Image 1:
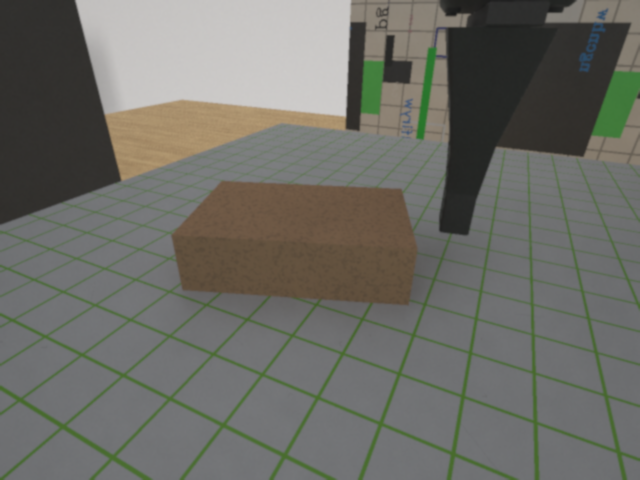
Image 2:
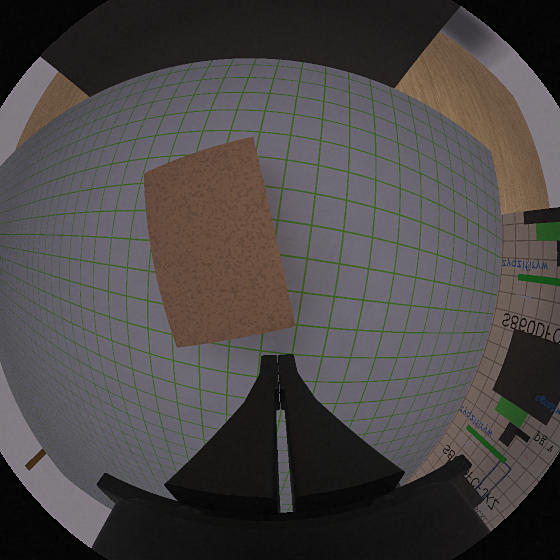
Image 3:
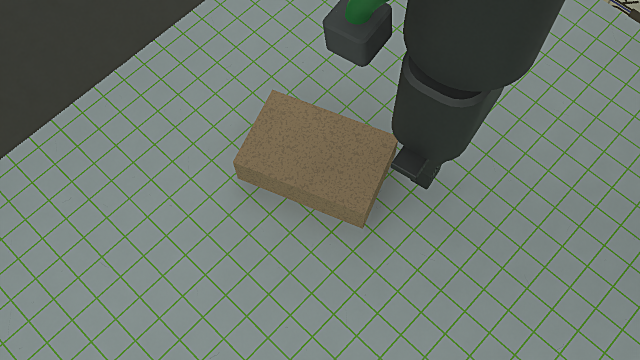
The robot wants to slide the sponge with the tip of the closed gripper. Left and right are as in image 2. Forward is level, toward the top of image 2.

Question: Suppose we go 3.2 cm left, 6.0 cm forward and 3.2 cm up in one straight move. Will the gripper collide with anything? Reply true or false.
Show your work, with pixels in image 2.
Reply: Path of the gripper's tip: (278, 364) to (193, 259)
Height above the table: 1.4 cm to 4.5 cm
After 2.1 cm, a finger hits the sponge at (241, 336).
Answer: true
